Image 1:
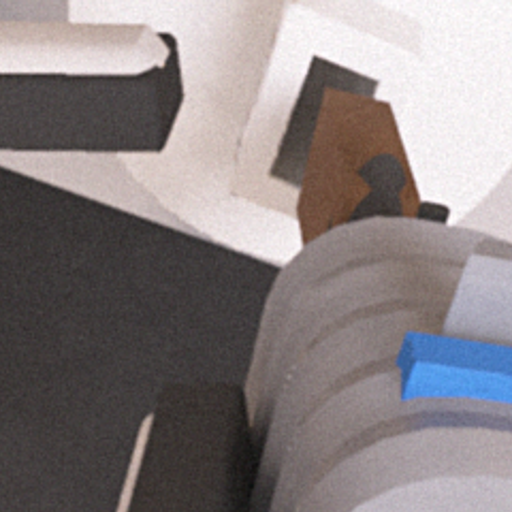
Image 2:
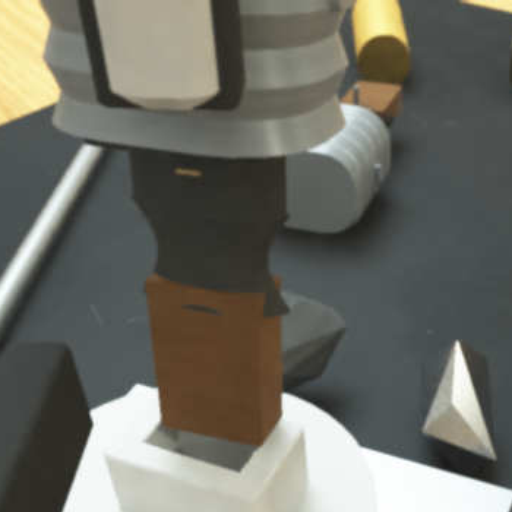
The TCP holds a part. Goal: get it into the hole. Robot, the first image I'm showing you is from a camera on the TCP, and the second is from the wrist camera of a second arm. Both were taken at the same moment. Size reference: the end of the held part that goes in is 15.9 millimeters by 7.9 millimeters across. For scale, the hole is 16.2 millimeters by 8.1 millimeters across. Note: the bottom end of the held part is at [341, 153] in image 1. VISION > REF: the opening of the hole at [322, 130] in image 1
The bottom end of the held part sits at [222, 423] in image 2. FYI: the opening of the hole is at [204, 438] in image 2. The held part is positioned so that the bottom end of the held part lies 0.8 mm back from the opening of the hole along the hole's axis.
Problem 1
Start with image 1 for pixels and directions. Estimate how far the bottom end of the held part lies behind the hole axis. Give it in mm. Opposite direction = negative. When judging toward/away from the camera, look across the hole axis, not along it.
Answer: 2.1
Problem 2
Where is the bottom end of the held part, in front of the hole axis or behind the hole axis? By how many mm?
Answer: 2.1 mm behind
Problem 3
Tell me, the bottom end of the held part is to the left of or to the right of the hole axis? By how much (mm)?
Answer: 2.6 mm right
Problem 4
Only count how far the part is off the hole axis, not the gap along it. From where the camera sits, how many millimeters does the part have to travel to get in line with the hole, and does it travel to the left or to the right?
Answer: 2.6 mm, to the left
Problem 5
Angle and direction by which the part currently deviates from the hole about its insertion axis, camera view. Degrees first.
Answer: 6.3° counterclockwise
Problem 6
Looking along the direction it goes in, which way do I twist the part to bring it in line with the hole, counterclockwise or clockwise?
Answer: Twist it 6.3° clockwise.
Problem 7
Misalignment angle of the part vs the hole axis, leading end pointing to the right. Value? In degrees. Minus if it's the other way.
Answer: -9.4
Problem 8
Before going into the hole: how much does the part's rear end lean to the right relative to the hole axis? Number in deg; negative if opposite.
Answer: 9.4
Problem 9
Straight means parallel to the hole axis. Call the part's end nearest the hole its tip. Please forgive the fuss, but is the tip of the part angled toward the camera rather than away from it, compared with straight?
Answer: Yes
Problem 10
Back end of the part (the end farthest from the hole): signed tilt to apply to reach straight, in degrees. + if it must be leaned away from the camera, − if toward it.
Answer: -1.8°
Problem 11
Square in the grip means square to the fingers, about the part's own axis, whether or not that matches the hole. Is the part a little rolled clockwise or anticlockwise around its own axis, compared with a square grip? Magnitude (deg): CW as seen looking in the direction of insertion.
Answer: 17.3° clockwise
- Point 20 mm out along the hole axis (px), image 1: [311, 208]
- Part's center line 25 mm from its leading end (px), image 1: [368, 267]
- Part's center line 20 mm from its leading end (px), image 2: [215, 300]
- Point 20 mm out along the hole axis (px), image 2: [182, 326]
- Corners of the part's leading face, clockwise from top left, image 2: [187, 401], [279, 420], [260, 447], [164, 427]
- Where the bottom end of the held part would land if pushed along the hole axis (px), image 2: [223, 427]
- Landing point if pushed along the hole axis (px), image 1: [341, 150]
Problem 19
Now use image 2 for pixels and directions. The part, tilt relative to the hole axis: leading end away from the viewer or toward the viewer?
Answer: Toward
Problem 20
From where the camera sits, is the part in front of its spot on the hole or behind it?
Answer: behind
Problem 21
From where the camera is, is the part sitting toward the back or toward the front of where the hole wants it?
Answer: back
